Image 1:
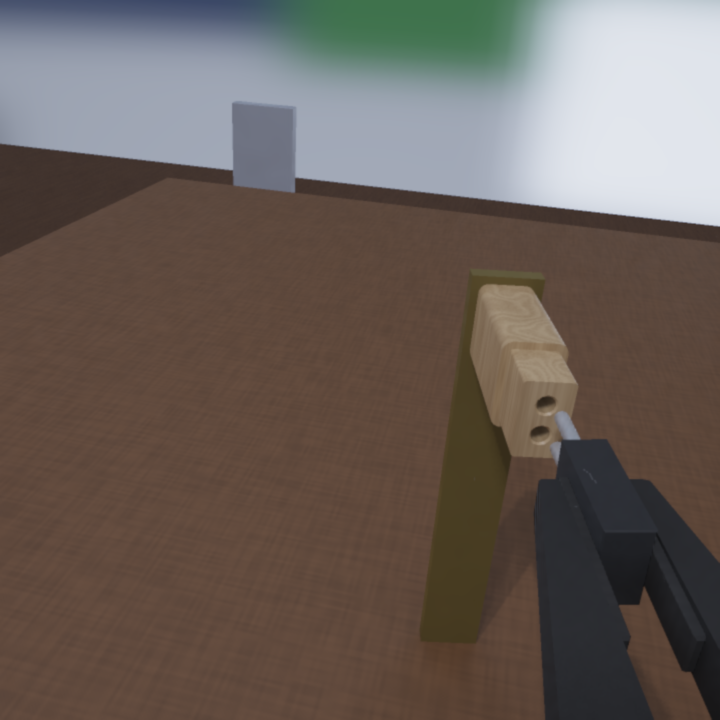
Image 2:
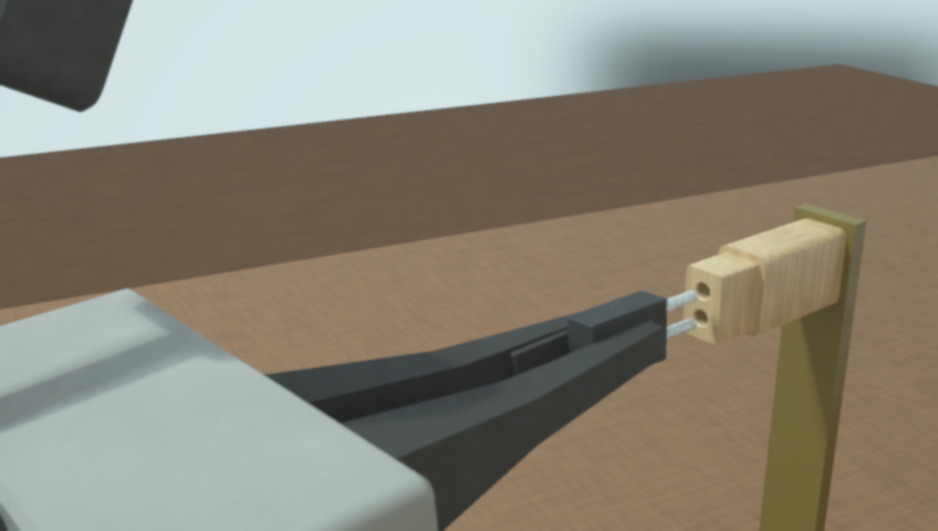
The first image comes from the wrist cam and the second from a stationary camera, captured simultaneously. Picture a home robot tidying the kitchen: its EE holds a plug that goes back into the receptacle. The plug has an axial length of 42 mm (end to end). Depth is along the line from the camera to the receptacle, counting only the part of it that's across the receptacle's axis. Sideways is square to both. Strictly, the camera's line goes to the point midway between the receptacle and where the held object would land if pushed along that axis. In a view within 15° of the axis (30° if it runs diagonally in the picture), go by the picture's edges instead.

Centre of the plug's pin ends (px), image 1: (558, 432)
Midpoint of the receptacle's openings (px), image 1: (543, 420)
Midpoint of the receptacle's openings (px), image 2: (701, 304)
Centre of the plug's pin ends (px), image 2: (692, 309)
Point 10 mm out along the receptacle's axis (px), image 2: (677, 314)
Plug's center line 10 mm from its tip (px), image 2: (667, 319)
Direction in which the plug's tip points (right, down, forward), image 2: [0.79, -0.23, 0.57]
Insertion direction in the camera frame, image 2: [0.79, -0.23, 0.57]
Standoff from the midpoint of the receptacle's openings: 6 mm
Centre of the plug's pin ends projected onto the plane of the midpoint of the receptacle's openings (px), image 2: (707, 304)
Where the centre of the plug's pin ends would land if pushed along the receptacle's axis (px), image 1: (552, 418)
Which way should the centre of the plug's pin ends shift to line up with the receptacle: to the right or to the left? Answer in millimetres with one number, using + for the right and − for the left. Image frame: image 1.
-2
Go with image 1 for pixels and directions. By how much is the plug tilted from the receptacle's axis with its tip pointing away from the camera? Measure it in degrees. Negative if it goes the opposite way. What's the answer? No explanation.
0
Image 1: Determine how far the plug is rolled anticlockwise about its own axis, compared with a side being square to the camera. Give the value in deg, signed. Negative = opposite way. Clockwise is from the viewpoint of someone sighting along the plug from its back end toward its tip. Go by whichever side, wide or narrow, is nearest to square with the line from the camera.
-27
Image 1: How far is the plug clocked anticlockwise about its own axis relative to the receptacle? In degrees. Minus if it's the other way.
4
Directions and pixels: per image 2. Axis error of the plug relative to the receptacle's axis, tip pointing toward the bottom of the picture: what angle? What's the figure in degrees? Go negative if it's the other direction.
0
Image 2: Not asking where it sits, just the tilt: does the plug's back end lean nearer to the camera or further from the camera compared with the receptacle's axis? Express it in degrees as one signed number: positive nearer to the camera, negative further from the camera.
0
